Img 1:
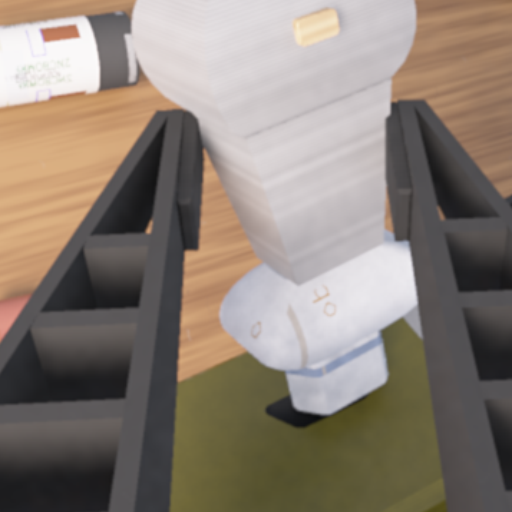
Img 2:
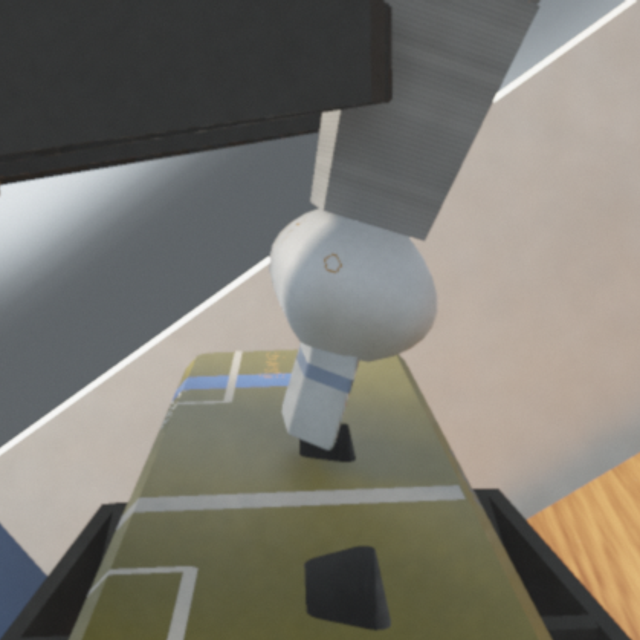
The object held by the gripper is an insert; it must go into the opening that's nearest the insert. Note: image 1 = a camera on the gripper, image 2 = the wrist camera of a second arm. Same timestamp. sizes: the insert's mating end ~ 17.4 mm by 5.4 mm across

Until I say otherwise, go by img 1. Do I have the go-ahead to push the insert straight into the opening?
No. Tilt the insert's rear end 10° right and 16° to the near side, pivoting on its leading end. Turn it 4° clockwise, as seen from its rear end. Move the insert 3.8 mm left and 0.8 mm to the far side. Then guide it straight in.
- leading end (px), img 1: [349, 390]
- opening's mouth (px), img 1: [324, 397]
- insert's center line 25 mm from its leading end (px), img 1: [320, 253]
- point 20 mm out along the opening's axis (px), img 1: [322, 313]
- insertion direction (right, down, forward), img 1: [0.01, 0.77, 0.63]
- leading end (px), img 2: [304, 427]
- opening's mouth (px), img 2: [325, 442]
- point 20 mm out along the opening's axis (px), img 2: [320, 281]
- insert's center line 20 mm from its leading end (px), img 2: [351, 267]
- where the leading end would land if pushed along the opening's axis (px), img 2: [305, 449]
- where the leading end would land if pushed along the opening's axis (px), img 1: [349, 402]
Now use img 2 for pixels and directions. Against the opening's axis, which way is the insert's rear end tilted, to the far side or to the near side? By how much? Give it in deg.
1° to the far side
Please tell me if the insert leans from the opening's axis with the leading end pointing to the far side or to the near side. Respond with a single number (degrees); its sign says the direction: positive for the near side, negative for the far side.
1
